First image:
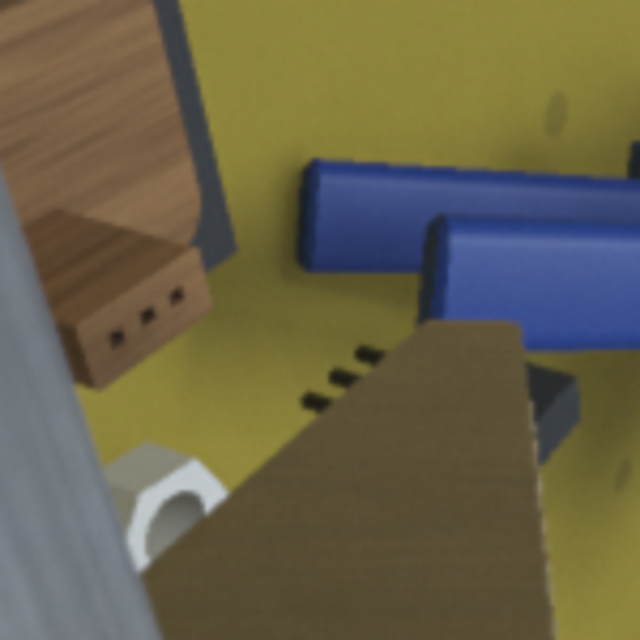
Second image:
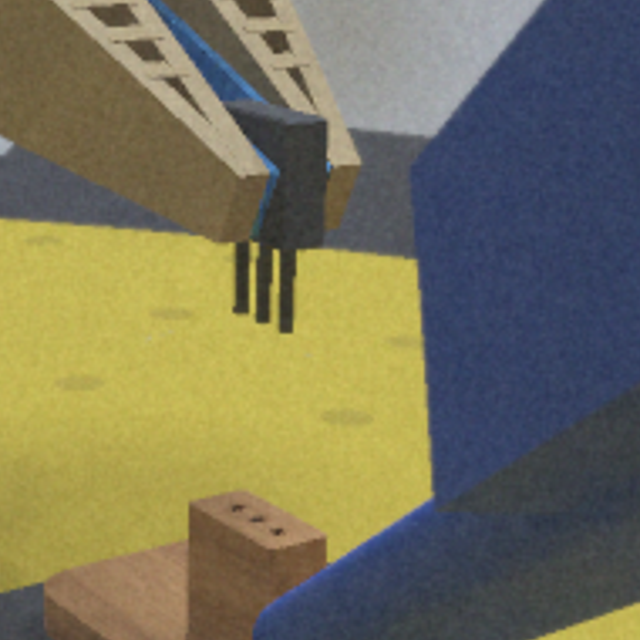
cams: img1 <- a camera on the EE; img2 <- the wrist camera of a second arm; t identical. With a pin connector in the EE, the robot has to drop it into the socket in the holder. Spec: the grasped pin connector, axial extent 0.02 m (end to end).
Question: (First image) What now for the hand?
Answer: It's lined up and straight, so slide it straight in.

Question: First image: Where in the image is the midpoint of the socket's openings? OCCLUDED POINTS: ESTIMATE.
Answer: (148, 317)

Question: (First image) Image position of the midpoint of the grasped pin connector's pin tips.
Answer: (332, 375)

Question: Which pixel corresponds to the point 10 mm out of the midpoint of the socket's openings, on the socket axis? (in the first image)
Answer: (238, 345)

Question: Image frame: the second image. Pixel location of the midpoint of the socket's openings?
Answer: (256, 518)

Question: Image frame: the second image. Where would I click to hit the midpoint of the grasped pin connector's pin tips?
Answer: (262, 322)

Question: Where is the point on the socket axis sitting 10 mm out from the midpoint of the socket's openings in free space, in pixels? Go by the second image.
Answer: (260, 421)

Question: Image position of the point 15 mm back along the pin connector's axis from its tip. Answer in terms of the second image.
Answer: (267, 166)

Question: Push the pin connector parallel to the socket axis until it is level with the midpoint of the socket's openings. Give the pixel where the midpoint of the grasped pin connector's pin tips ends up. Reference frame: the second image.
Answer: (256, 518)

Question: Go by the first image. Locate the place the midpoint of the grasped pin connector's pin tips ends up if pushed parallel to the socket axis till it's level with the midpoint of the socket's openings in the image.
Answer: (148, 318)
